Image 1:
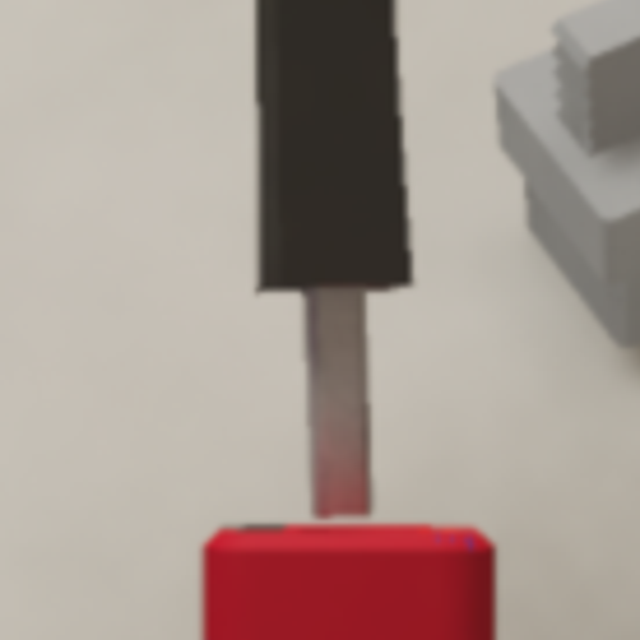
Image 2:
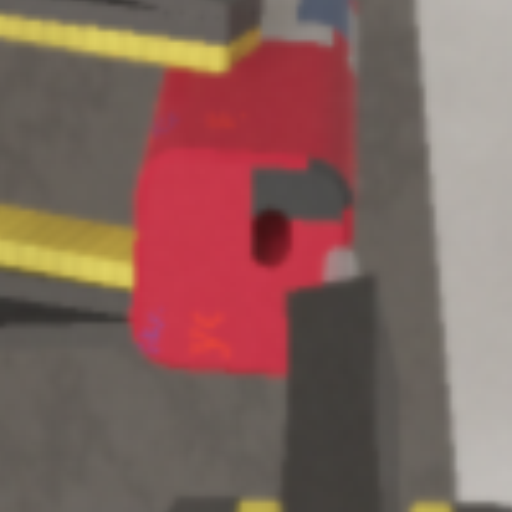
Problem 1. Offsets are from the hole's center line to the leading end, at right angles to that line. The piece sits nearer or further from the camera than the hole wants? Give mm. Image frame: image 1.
Further, 5.4 mm.
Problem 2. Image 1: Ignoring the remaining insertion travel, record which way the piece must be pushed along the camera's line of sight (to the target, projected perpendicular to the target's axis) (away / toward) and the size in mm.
Toward, 5.4 mm
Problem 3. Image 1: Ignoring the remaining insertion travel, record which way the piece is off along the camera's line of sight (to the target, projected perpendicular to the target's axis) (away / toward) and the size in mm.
Away, 5.4 mm
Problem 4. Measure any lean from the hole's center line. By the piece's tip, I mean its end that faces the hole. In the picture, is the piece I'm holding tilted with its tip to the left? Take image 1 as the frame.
No
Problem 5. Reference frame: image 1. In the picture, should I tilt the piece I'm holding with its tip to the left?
Yes
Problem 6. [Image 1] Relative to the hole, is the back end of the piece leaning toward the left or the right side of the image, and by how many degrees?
Toward the left side, 2 degrees
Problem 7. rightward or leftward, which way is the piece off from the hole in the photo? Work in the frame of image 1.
rightward
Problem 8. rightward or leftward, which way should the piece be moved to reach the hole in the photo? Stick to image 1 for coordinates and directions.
leftward
